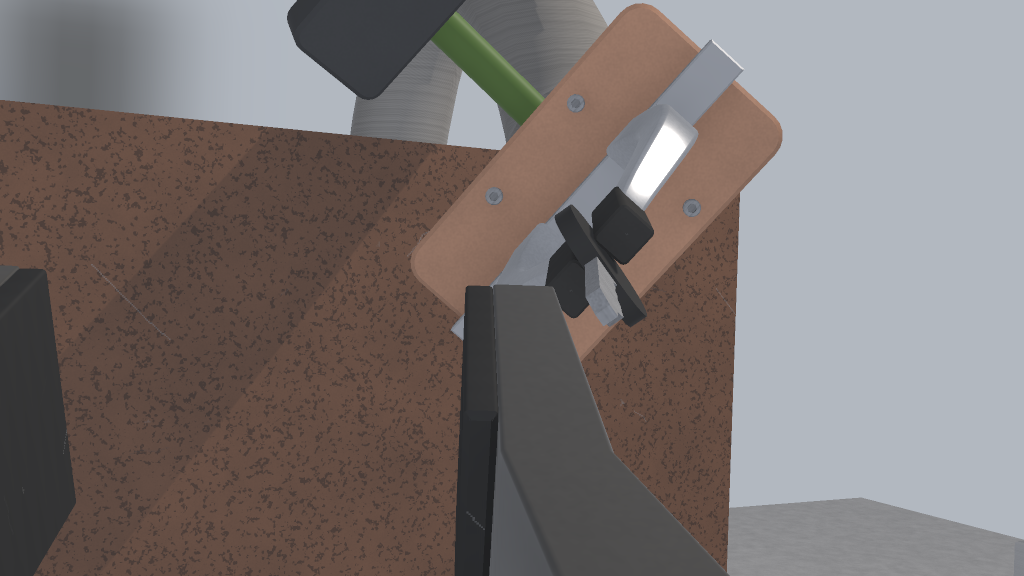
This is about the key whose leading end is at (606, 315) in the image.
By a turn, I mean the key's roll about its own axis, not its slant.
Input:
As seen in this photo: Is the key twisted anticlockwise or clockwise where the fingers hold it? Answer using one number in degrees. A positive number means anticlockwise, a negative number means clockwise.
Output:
-13
